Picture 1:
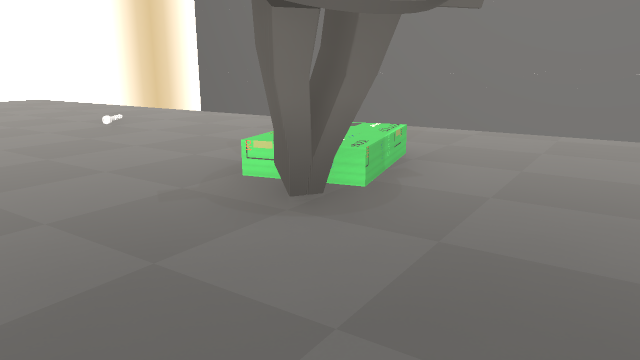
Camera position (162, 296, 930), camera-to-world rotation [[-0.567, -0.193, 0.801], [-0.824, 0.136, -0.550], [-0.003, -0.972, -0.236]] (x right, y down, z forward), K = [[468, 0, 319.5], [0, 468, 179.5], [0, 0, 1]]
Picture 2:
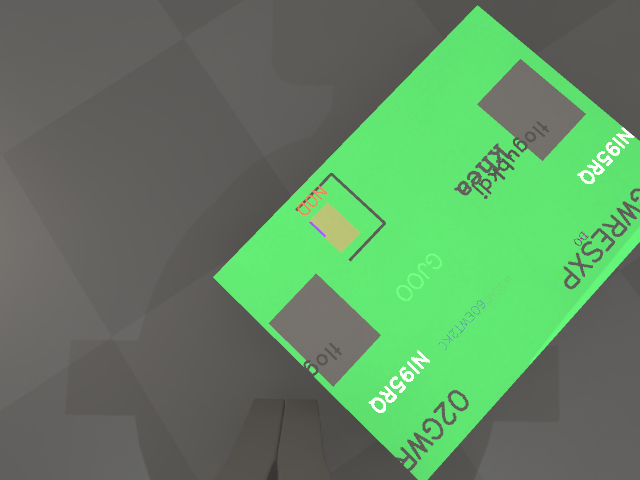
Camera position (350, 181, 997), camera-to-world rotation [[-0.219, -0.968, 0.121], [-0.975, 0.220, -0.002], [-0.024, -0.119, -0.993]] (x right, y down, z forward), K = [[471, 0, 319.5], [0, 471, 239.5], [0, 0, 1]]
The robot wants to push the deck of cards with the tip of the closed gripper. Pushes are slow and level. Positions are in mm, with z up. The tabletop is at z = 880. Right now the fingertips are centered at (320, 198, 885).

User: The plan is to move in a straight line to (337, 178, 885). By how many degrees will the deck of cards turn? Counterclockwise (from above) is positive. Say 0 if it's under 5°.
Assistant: 0
